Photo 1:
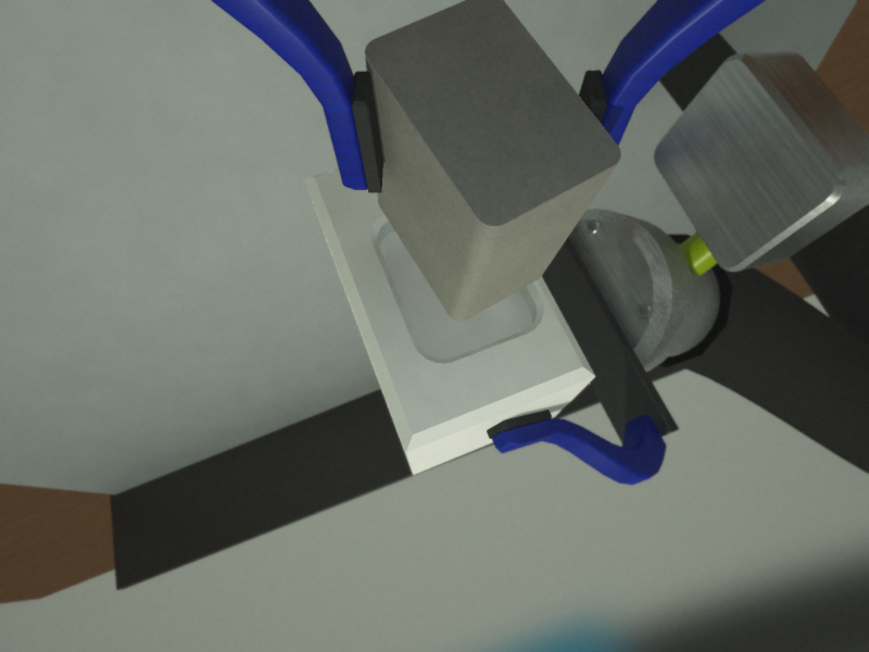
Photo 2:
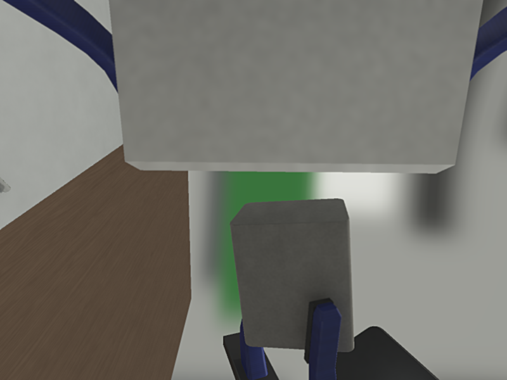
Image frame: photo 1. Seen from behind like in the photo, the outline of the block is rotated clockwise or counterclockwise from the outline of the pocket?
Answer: counterclockwise
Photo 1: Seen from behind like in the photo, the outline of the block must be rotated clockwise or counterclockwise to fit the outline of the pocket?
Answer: clockwise
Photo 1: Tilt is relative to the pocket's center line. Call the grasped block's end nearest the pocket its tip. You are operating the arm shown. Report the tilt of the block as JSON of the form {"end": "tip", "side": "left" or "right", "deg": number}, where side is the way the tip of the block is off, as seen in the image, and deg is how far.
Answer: {"end": "tip", "side": "left", "deg": 4}
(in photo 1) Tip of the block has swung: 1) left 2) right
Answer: 1
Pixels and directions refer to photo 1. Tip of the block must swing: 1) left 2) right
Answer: 2
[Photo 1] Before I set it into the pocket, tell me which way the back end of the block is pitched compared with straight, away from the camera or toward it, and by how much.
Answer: Toward the camera by 5°
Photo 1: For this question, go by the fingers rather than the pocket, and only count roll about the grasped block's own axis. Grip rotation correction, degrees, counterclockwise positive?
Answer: -31°
